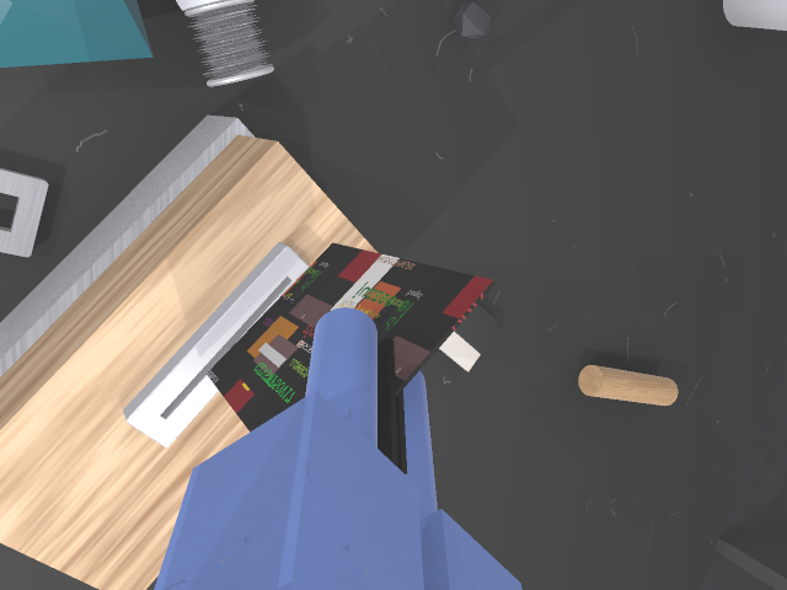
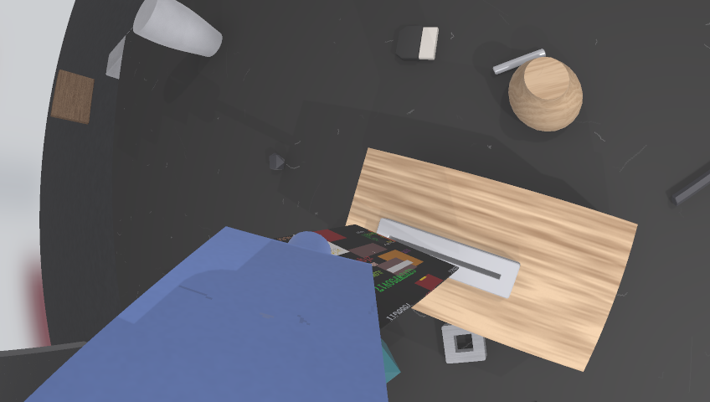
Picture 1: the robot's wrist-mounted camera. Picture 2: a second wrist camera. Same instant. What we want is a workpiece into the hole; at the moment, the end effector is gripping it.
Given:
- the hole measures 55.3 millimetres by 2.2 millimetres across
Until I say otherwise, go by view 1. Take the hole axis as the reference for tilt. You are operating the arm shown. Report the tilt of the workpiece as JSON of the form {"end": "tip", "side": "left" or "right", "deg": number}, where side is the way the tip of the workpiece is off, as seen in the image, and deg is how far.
{"end": "tip", "side": "right", "deg": 3.6}

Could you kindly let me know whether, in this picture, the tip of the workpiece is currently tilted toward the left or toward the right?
The tip is tilted toward the right.

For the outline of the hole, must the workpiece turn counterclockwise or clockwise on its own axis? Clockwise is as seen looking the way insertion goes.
counterclockwise

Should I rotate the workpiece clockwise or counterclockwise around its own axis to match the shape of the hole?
counterclockwise

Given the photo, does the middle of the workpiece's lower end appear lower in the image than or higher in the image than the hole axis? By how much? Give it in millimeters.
12 mm higher

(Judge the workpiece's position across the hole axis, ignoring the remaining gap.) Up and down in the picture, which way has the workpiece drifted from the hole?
Up

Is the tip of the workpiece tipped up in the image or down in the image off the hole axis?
down
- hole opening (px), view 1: (228, 346)
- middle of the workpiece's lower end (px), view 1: (272, 307)
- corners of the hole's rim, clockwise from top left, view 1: (287, 276), (292, 281), (166, 419), (160, 415)
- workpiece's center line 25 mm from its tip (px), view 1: (298, 323)
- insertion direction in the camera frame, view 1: [-0.50, -0.25, 0.83]
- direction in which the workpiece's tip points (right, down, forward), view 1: [-0.44, -0.15, 0.88]
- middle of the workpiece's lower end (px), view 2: (404, 245)
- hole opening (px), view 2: (442, 256)
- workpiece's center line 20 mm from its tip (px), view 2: (384, 252)
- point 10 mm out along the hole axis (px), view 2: (436, 258)
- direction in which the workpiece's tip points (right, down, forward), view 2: [0.52, -0.04, 0.85]
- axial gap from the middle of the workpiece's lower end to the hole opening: 5 mm
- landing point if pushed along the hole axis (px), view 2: (407, 245)
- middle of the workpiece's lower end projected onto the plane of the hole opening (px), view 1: (266, 303)
